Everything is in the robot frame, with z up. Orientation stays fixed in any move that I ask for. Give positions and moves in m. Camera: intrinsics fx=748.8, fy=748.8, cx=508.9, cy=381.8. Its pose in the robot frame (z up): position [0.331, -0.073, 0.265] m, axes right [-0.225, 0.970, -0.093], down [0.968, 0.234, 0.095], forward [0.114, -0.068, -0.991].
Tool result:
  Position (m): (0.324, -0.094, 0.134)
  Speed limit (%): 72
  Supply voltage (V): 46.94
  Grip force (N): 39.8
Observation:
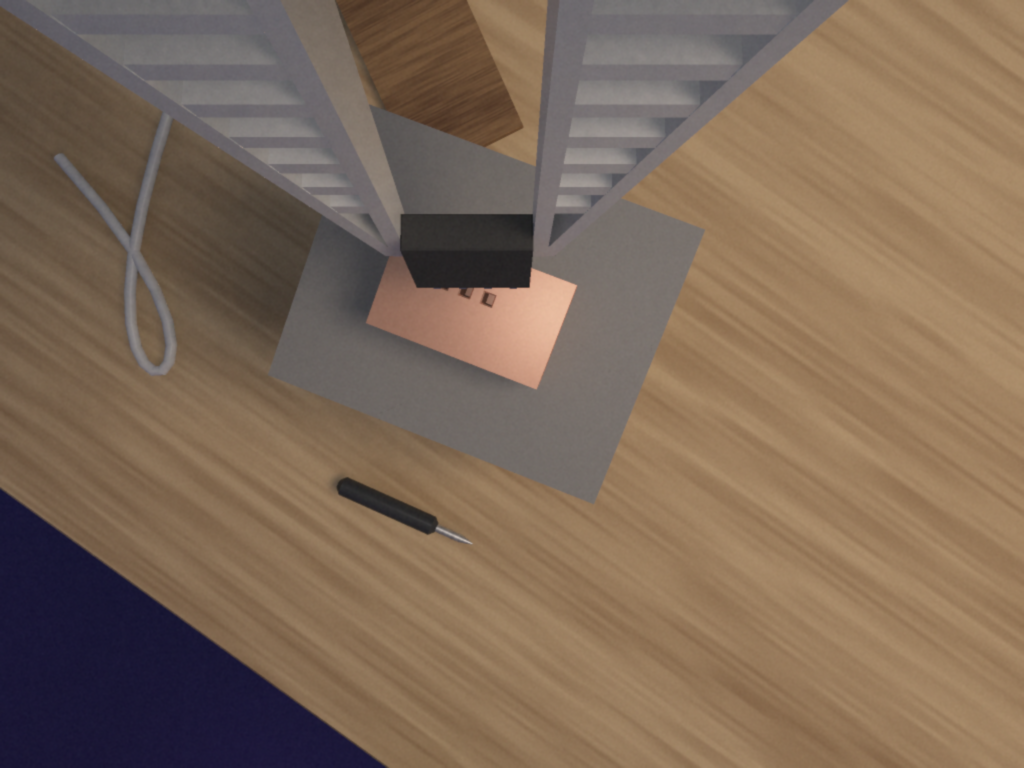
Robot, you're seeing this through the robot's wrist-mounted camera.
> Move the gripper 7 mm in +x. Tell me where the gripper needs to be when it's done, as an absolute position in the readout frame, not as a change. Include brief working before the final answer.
Now at (0.324, -0.094, 0.134)
Move by (0.007, 0.000, 0.000)
x: 0.324 + 0.007 = 0.331
y: -0.094 + 0.000 = -0.094
z: 0.134 + 0.000 = 0.134
Final answer: (0.331, -0.094, 0.134)
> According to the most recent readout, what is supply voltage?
46.94 V
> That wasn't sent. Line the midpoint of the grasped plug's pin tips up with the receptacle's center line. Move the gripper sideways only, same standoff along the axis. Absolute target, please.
(0.325, -0.100, 0.134)
